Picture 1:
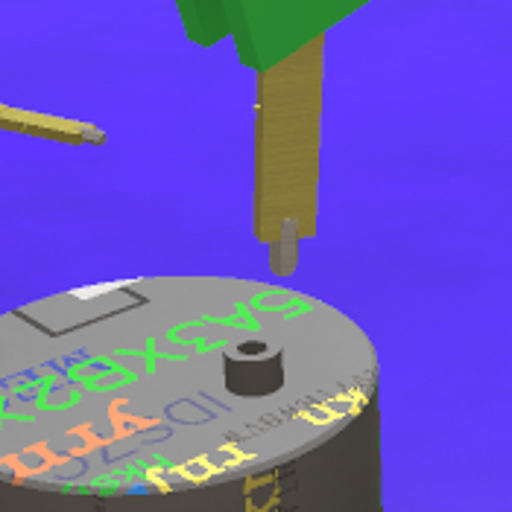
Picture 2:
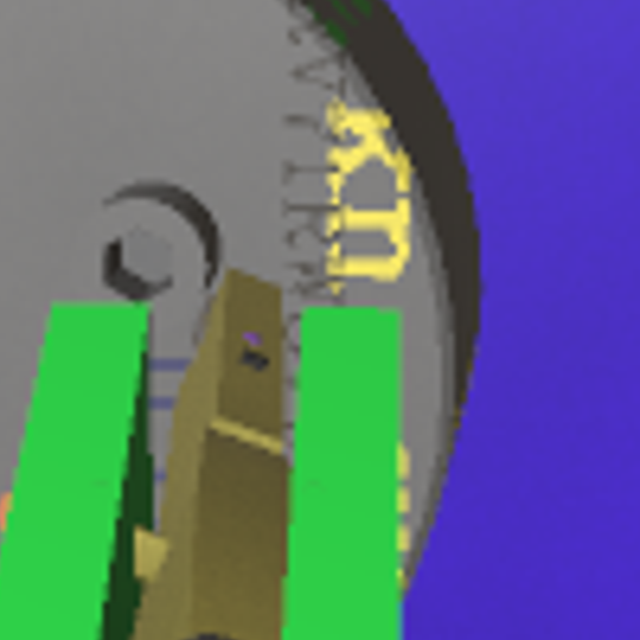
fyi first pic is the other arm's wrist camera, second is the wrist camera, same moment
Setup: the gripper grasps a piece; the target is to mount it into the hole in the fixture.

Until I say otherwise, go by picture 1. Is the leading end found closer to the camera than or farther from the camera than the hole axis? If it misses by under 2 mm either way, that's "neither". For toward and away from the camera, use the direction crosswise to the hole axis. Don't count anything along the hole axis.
closer

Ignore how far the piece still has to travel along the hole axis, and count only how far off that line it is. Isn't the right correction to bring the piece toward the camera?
No

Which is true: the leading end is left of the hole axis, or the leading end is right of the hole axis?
right

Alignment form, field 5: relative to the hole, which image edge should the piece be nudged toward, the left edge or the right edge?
Left edge

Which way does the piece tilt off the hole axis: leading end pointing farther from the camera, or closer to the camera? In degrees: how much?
farther, 6 deg

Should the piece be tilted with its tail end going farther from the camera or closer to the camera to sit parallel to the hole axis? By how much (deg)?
farther, 6 deg

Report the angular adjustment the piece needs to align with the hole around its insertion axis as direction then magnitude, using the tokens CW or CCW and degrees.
CCW 21

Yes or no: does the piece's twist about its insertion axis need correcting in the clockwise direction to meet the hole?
No

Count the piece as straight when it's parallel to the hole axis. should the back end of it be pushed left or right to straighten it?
left

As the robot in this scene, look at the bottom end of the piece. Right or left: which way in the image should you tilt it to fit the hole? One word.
right
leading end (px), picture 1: [283, 271]
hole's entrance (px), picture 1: [252, 347]
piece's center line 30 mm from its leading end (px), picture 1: [289, 62]
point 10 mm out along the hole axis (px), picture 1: [247, 283]
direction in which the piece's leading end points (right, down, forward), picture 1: [-0.02, 0.86, 0.50]
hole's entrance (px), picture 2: [138, 266]
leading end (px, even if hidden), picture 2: [230, 318]
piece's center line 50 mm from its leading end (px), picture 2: [211, 610]
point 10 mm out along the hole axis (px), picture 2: [108, 302]
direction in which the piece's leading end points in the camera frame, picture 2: [-0.04, -0.07, 1.00]
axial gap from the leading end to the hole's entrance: 14.2 mm
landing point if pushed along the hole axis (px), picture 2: [264, 265]
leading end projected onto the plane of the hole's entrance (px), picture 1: [288, 365]

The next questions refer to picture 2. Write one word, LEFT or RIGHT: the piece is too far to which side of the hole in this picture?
RIGHT

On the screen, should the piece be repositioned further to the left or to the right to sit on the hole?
It should be repositioned further to the left.

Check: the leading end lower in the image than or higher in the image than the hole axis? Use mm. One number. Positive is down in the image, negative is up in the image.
-0.2
